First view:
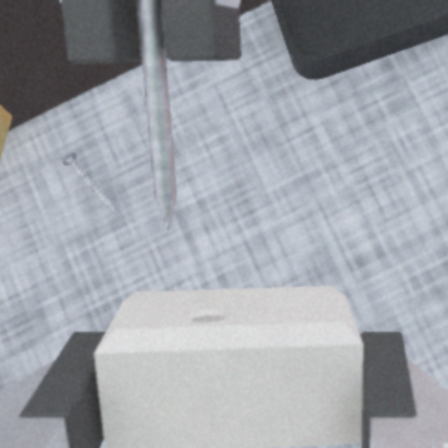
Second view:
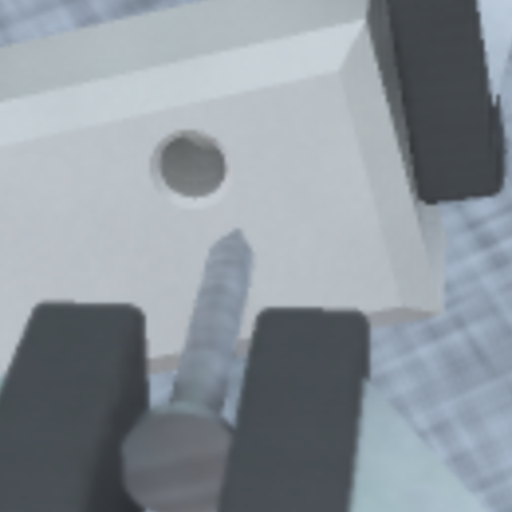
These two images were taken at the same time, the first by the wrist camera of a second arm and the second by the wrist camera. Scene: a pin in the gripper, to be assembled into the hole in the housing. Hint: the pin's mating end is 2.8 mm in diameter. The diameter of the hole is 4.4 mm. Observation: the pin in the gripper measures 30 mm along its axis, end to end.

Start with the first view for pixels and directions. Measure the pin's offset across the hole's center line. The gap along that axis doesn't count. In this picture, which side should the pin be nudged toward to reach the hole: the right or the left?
It should be nudged toward the right.
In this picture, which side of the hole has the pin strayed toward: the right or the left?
It has strayed toward the left.
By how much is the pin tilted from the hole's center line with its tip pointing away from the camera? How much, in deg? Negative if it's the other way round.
-1
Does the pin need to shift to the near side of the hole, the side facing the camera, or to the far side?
near
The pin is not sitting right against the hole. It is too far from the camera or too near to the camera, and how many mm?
Too far from the camera, by 1.0 mm.
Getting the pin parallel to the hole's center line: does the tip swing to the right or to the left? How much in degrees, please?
Left, 1°
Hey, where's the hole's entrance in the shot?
(208, 315)
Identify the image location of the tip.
(168, 229)
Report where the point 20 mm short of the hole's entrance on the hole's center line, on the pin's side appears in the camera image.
(198, 157)
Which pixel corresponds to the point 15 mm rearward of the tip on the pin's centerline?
(157, 103)
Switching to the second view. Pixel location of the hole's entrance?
(191, 170)
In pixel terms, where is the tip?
(237, 231)
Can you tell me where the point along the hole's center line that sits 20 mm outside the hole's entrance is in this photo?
(148, 295)
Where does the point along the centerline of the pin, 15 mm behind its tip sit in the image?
(212, 338)
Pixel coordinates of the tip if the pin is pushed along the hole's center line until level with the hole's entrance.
(255, 165)
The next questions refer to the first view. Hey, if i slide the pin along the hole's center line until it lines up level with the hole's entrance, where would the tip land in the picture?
(175, 315)
